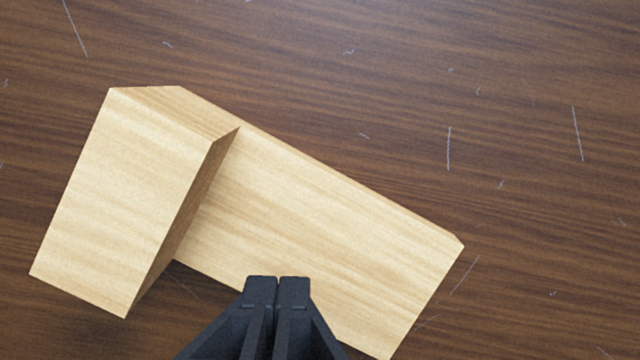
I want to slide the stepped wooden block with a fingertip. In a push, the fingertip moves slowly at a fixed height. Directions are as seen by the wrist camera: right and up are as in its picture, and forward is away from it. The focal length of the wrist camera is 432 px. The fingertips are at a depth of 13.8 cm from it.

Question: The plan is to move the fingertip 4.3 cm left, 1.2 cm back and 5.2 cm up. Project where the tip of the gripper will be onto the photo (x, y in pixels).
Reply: (126, 134)

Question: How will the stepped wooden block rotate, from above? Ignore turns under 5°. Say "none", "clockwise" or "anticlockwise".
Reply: none
